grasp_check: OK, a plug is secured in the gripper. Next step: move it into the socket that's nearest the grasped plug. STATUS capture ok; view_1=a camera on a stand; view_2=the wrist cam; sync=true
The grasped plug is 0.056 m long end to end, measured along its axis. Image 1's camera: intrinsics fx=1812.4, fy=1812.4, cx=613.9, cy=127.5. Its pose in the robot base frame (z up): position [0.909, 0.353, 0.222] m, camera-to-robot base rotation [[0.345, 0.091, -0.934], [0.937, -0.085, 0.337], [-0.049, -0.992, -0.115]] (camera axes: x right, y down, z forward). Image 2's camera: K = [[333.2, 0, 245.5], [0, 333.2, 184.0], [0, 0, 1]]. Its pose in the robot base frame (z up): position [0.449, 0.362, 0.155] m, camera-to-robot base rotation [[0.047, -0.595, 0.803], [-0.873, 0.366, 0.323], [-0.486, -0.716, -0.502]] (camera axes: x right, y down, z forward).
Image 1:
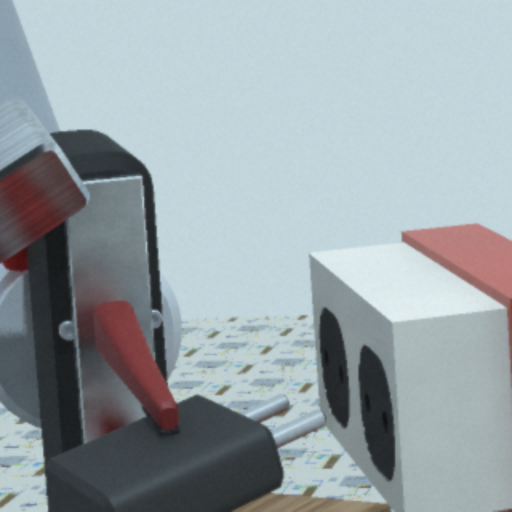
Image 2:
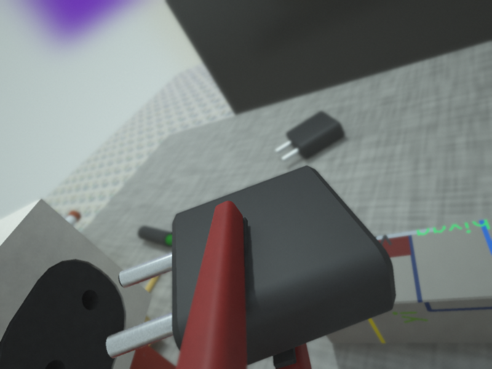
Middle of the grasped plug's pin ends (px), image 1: [304, 408]
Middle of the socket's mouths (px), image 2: [74, 333]
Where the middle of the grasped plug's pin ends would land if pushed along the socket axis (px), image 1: [375, 398]
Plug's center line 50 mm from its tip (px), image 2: [321, 232]
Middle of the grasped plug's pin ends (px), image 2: [116, 310]
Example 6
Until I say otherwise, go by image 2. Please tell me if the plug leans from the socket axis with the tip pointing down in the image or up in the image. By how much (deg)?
Down, 3°
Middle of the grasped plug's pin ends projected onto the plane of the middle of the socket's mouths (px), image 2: [63, 327]
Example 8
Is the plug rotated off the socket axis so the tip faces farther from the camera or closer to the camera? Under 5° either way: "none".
Closer
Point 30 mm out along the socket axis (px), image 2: [170, 302]
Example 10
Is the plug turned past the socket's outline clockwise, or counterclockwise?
clockwise
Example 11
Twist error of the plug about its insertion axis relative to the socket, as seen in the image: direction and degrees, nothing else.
clockwise 2°
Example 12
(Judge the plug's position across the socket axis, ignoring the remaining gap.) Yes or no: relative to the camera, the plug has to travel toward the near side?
No
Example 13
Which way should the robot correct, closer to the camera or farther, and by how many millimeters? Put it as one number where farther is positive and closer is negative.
+2.5 mm
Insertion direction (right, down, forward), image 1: [0.94, -0.09, 0.34]
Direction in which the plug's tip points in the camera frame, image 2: [-0.94, 0.35, -0.02]
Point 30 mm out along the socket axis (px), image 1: [250, 430]
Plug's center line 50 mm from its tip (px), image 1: [107, 500]
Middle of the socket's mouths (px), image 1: [376, 412]
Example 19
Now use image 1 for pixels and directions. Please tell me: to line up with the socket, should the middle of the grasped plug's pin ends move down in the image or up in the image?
Down
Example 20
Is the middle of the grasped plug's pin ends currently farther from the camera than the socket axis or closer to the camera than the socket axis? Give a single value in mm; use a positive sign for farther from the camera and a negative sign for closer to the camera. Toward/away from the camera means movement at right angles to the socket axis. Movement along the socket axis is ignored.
-0.6
